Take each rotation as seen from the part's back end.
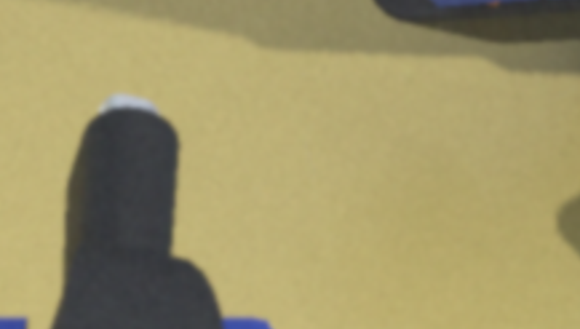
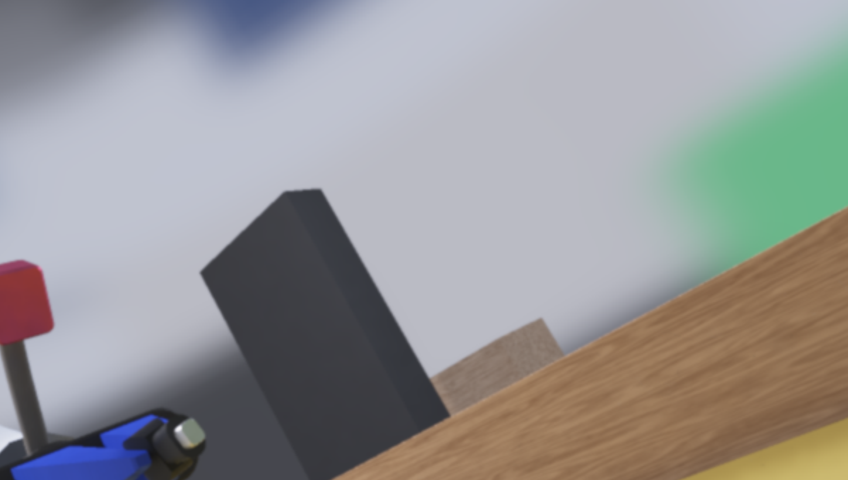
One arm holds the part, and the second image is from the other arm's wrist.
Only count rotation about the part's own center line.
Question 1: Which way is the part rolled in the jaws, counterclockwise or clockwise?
clockwise
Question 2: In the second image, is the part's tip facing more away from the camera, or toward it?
toward
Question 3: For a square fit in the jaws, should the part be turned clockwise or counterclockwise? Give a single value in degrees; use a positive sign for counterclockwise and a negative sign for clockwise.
15
